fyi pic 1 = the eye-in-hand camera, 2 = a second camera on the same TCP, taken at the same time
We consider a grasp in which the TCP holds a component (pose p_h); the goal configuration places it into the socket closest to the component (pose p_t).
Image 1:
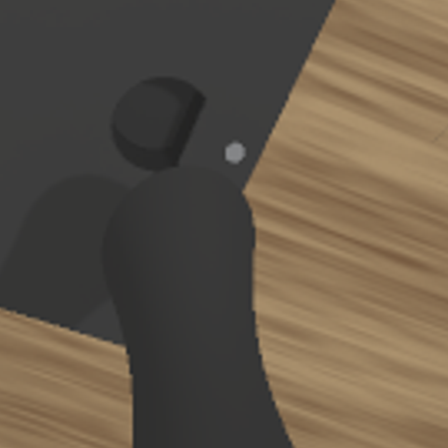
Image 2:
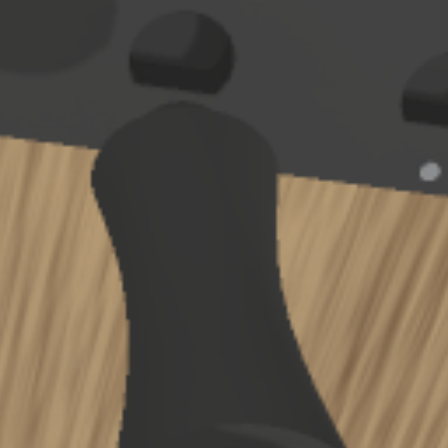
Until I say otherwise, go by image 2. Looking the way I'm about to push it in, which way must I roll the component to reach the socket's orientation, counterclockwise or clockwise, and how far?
Clockwise, 5.6°.
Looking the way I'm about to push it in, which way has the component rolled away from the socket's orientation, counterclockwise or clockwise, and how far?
Counterclockwise, 5.6°.
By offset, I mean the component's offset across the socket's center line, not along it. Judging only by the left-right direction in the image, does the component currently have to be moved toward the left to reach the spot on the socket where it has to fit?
No
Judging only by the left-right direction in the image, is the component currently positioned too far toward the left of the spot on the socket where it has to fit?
Yes
